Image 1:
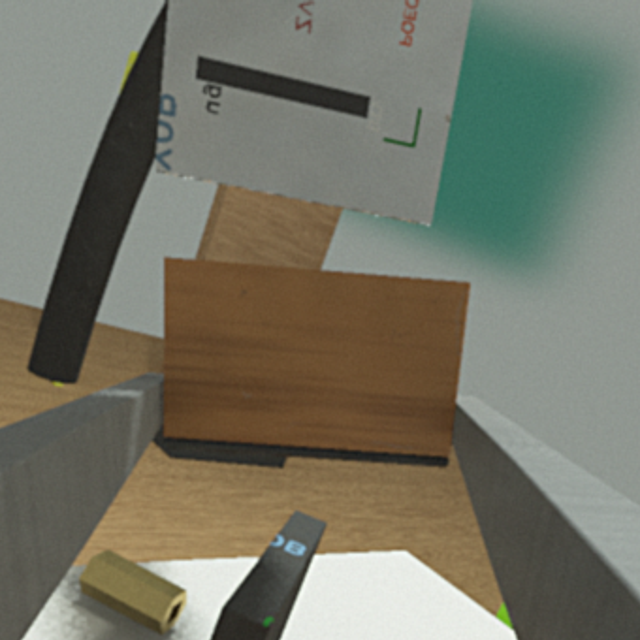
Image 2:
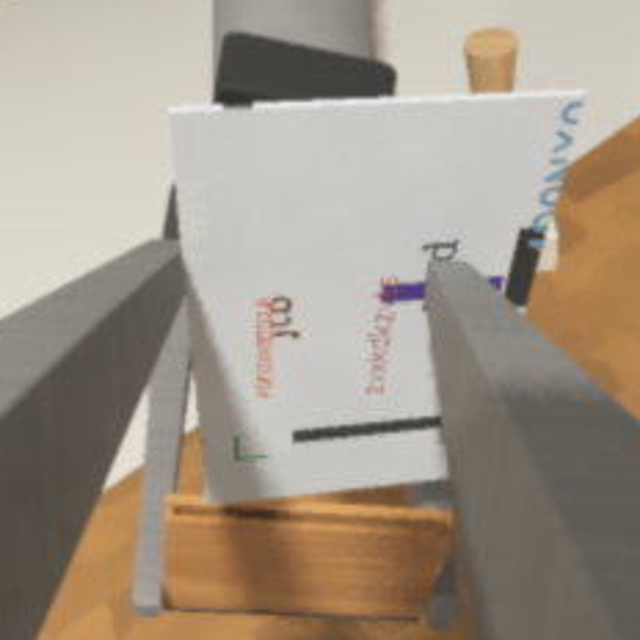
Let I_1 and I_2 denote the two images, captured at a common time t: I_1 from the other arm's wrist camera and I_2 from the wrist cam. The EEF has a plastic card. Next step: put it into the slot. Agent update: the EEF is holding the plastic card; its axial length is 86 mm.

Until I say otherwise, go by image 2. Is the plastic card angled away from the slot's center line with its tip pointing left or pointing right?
right
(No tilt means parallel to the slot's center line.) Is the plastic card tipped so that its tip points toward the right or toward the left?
Its tip points toward the right.
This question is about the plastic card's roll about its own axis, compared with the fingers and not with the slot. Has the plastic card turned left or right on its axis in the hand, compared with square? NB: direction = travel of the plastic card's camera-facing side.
right
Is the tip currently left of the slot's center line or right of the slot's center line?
right
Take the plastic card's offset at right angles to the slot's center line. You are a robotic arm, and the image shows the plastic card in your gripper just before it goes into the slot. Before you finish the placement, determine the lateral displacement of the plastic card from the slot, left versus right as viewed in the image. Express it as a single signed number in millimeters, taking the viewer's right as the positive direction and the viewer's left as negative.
+5.1 mm
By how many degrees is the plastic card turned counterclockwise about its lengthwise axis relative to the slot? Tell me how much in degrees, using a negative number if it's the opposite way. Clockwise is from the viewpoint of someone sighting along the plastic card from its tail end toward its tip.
9
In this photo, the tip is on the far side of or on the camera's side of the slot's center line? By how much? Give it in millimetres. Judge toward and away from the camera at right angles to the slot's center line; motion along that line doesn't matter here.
0.6 mm to the camera's side
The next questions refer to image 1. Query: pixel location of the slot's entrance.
(319, 269)
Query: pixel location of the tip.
(299, 199)
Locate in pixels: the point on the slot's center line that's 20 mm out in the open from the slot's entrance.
(326, 160)
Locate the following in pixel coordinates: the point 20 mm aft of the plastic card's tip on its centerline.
(314, 87)
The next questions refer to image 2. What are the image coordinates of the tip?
(345, 488)
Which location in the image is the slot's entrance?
(312, 515)
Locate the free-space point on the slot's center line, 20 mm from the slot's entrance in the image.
(325, 457)
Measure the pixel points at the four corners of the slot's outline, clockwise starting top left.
(176, 503), (443, 518), (445, 528), (174, 513)
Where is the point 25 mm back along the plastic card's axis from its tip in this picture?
(353, 406)
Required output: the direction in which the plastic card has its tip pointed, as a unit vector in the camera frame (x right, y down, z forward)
[-0.07, 0.67, 0.74]
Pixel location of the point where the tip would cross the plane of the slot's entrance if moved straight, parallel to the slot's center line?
(336, 524)
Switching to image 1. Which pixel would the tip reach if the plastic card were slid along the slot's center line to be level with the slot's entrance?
(295, 268)
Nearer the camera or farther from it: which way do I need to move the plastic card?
Nearer the camera.
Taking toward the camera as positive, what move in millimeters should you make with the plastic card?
1.9 mm
